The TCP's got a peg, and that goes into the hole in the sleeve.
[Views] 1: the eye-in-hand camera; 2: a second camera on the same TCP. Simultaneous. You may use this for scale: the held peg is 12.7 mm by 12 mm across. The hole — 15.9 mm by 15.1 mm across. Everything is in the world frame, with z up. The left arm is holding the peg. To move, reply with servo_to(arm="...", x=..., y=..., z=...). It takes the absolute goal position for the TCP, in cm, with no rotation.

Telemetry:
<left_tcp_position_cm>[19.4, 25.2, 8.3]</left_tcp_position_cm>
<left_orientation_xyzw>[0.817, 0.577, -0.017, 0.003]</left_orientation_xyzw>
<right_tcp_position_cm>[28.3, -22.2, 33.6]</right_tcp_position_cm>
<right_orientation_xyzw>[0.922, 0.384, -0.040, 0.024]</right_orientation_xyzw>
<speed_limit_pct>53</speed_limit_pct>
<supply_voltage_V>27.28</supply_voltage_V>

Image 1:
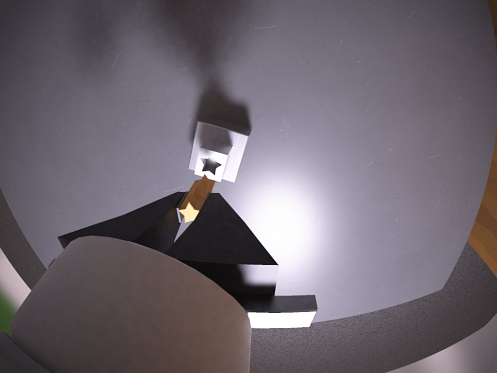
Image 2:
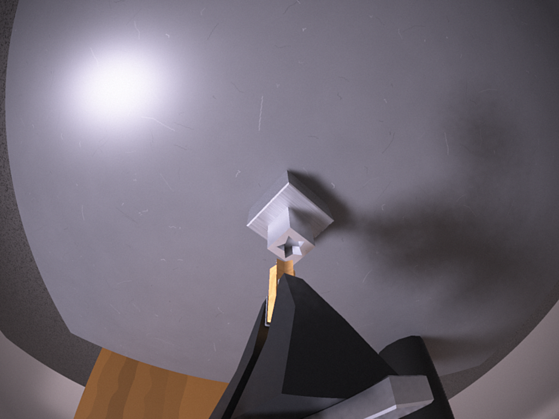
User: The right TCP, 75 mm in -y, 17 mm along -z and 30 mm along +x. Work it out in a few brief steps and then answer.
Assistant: Now at [28.3, -22.2, 33.6]
Move by [3.0, -7.5, -1.7]
x: 28.3 + 3.0 = 31.3
y: -22.2 - 7.5 = -29.7
z: 33.6 - 1.7 = 31.9
Answer: servo_to(arm="right", x=31.3, y=-29.7, z=31.9)
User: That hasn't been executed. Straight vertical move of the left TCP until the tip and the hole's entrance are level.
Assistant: servo_to(arm="left", x=19.4, y=25.2, z=6.6)
